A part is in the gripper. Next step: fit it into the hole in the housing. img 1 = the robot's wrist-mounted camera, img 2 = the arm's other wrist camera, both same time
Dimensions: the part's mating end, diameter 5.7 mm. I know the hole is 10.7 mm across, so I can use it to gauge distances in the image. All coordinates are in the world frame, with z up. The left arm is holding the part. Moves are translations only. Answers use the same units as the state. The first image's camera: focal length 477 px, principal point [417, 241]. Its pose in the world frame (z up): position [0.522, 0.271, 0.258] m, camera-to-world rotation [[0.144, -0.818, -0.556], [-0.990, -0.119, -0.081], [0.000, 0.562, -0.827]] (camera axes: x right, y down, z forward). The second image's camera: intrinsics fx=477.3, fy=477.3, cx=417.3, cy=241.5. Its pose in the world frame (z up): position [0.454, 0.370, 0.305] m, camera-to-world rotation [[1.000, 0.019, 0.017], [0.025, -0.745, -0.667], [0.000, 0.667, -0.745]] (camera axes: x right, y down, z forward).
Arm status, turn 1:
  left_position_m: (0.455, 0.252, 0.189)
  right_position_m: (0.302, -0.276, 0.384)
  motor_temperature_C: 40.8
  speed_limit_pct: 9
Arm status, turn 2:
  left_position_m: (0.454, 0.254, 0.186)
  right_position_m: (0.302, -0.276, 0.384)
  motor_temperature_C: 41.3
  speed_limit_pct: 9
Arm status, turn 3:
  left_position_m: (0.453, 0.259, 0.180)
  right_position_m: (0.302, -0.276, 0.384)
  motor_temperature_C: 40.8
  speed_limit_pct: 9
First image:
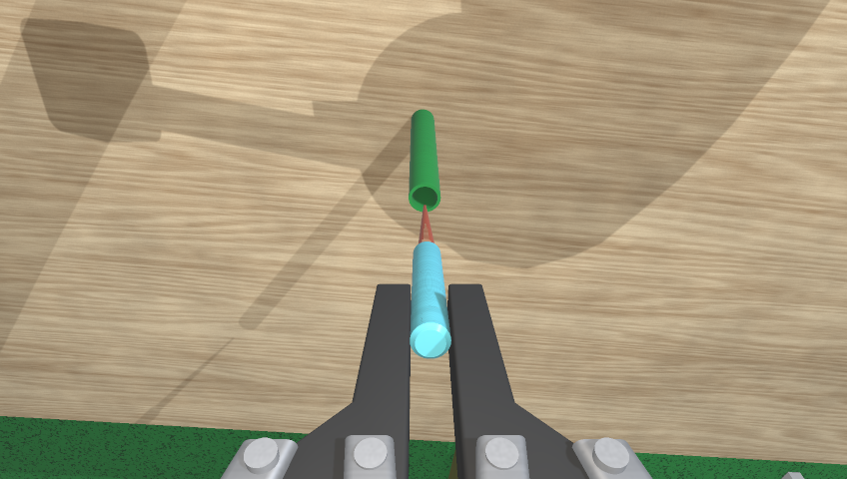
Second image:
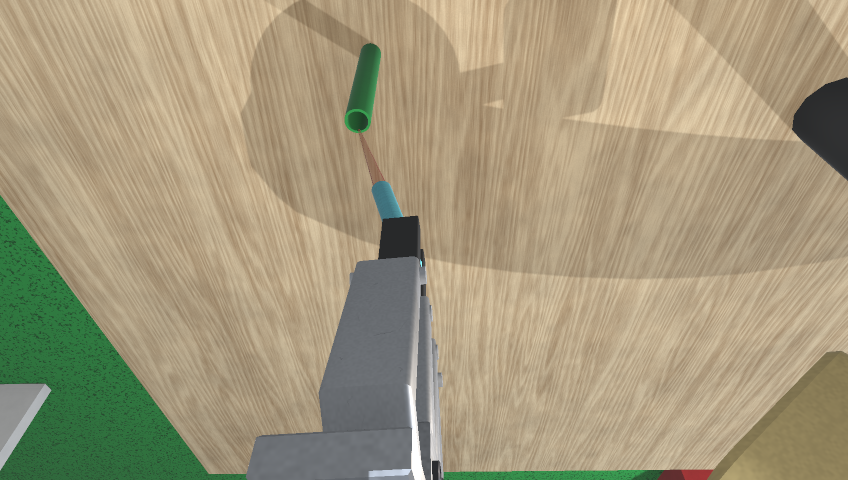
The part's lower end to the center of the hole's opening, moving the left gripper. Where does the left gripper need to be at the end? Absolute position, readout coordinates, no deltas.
(0.451, 0.259, 0.171)
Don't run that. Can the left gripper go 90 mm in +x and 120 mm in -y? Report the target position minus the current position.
(0.090, -0.120, 0.000)
